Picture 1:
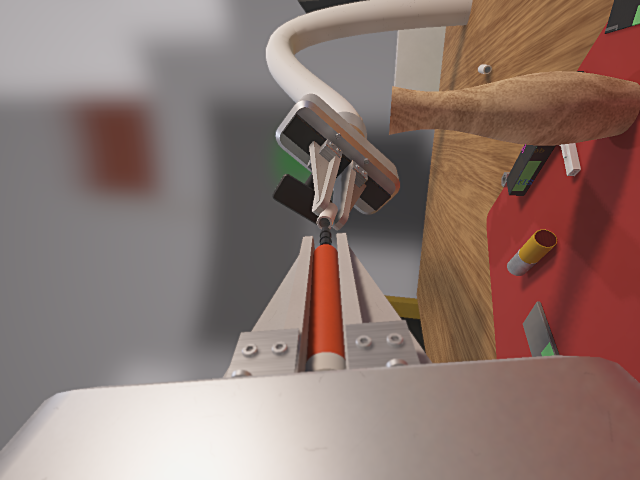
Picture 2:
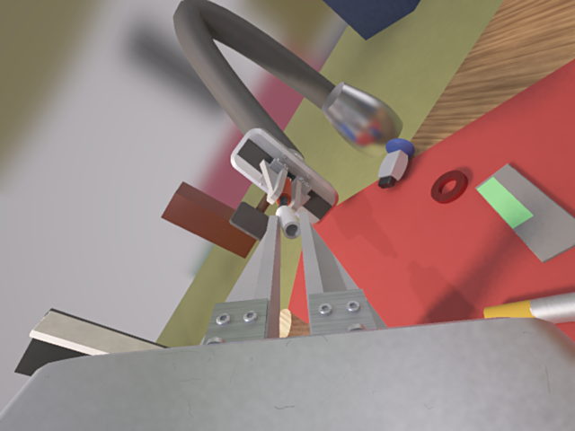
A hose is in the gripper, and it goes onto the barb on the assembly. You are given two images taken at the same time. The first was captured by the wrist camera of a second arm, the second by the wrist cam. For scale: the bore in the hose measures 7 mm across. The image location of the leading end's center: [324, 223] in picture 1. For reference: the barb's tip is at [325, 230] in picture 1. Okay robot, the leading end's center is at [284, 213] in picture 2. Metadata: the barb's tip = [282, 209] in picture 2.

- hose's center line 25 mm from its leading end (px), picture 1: [329, 211]
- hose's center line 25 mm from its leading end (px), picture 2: [290, 227]
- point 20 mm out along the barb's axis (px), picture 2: [281, 218]
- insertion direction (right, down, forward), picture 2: [0.01, -0.29, 0.96]
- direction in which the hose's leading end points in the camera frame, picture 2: [-0.15, -0.32, 0.94]
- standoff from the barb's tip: 20.1 mm
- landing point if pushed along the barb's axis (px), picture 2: [285, 204]
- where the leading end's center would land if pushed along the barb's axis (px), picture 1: [324, 237]
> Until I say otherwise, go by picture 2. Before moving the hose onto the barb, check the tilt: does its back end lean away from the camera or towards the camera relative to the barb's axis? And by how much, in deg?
away, 1°
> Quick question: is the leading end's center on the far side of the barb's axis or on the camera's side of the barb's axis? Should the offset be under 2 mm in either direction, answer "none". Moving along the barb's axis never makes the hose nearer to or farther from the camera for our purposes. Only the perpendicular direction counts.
camera's side
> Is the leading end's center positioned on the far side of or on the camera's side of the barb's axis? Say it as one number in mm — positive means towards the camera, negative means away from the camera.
3.8
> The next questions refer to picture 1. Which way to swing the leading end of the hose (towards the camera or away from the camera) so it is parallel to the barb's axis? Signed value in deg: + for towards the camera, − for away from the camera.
-4
